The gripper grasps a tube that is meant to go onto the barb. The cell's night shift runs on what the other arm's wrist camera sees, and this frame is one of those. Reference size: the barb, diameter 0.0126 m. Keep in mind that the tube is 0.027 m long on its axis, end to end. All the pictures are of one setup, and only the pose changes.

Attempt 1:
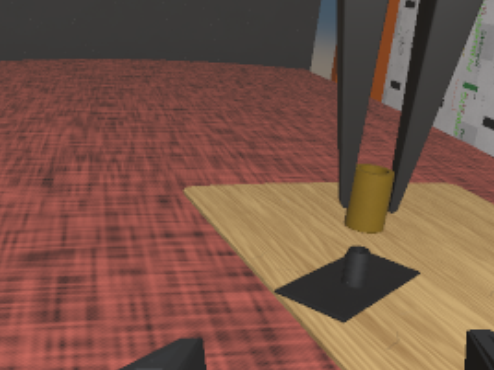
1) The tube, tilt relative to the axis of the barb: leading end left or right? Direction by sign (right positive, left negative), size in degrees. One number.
0
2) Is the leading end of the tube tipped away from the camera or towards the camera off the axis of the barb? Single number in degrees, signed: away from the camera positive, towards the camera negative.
0

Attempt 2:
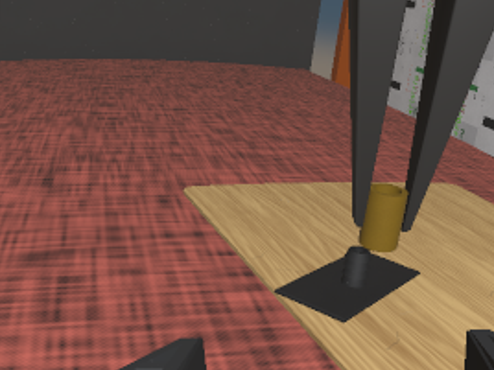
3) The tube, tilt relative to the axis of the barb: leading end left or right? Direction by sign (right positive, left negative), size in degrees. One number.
0
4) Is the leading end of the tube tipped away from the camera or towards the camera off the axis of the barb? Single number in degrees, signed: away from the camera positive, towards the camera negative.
2

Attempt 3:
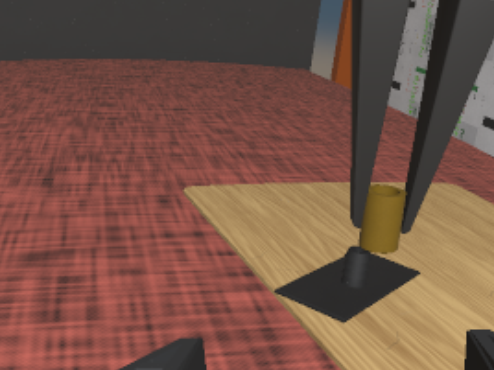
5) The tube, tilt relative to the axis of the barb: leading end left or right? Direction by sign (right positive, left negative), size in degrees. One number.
3
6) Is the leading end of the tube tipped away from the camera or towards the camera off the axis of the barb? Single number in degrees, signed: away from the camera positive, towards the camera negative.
1
